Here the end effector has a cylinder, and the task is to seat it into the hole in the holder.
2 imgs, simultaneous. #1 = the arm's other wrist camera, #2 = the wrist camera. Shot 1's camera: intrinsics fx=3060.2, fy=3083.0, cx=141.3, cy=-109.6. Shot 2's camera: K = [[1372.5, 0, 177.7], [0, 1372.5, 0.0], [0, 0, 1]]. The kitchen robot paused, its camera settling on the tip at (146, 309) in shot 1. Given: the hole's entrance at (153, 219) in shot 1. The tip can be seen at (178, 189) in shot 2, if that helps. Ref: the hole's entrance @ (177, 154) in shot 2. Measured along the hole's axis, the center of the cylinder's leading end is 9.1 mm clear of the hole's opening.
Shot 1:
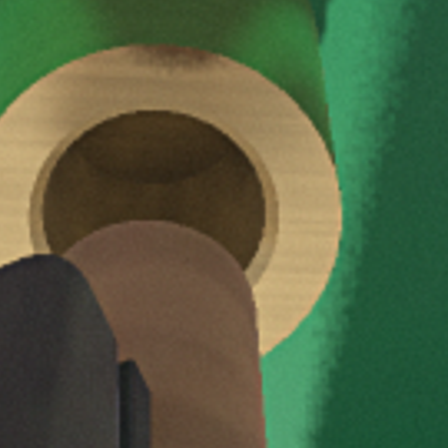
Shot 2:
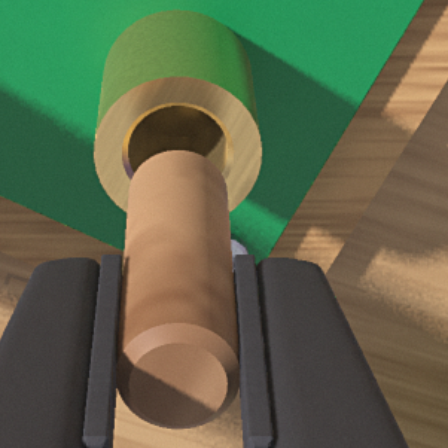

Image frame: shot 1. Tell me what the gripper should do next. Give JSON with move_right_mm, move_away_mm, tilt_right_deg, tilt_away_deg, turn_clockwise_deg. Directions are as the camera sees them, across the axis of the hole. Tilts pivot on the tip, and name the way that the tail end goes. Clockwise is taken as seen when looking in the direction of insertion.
{"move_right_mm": 0.4, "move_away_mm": -0.2, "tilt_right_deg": 0, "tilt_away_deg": 0, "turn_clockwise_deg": 0}
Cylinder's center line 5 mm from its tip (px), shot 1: (146, 361)
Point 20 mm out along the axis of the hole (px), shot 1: (155, 424)
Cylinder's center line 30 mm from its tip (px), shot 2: (178, 360)
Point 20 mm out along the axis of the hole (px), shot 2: (178, 246)
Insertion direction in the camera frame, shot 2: [0.00, -0.34, 0.94]
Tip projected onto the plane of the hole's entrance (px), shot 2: (177, 150)
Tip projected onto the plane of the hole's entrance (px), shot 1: (146, 222)

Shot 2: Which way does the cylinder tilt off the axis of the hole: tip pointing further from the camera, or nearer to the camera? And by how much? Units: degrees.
0°
